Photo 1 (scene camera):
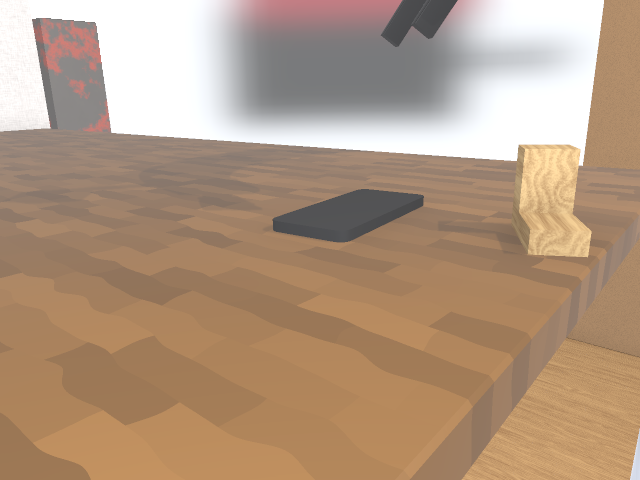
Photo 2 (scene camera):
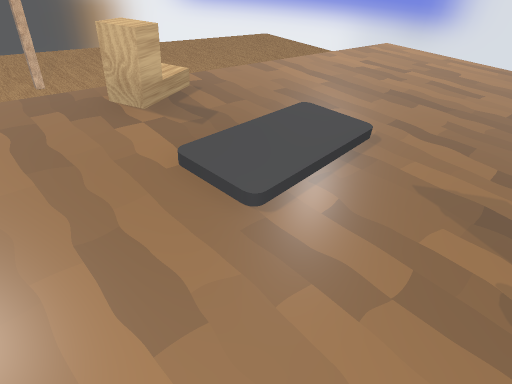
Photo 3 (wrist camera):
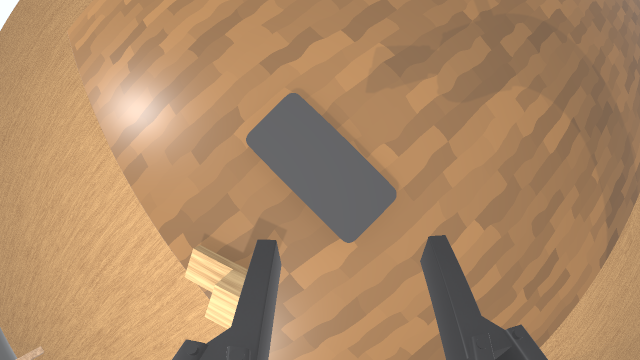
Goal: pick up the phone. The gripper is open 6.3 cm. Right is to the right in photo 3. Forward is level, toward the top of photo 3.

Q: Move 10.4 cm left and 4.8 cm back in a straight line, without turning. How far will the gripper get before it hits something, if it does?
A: All the way
